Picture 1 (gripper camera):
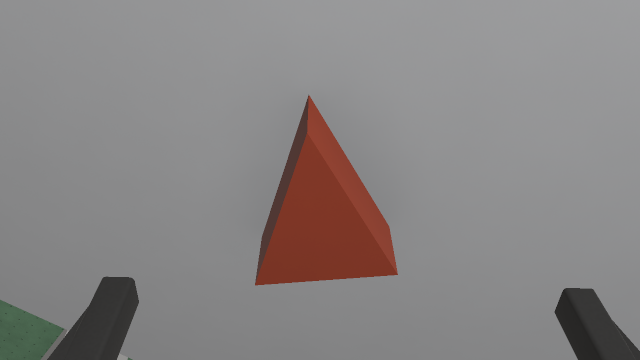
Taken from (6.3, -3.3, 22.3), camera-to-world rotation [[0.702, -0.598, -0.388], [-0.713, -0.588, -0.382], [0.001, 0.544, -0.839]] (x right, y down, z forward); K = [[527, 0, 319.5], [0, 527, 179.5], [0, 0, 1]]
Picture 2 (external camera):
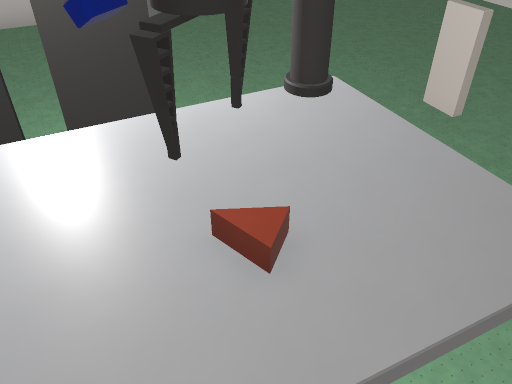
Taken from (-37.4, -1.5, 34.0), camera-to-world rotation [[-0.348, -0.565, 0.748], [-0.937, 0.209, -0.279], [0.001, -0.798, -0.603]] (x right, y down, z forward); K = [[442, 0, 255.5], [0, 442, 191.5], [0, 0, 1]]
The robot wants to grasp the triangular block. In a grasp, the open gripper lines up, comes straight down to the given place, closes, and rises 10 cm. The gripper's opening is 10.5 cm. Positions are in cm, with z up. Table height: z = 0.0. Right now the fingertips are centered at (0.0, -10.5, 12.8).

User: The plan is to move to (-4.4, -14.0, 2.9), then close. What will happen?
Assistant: It's held firmly, and lifts cleanly.
